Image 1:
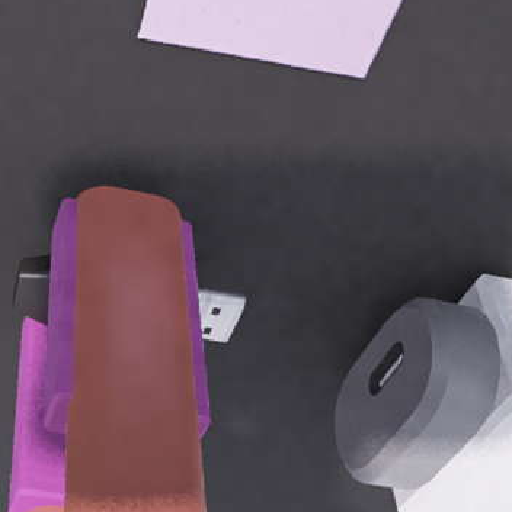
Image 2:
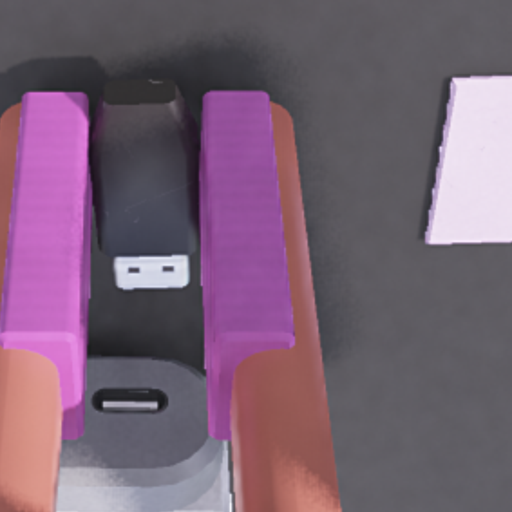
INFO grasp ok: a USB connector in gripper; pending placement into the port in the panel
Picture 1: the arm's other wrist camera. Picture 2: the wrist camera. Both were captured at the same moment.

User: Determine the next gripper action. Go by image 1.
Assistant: Move the USB connector 2.9 mm toward the bottom of the picture and 0.8 mm further from the camera. Then guide it straight in.
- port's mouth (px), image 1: (386, 369)
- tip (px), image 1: (236, 317)
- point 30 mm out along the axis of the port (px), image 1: (166, 328)
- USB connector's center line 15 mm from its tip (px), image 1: (119, 300)
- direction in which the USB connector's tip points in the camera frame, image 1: [0.98, 0.15, 0.14]
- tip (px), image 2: (152, 279)
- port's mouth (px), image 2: (129, 401)
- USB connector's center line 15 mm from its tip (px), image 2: (146, 186)
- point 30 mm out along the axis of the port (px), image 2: (126, 240)
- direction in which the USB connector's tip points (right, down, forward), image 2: [0.06, 0.68, 0.73]
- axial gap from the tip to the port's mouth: 21.6 mm
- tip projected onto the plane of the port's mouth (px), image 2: (151, 390)
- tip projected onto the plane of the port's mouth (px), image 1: (393, 347)
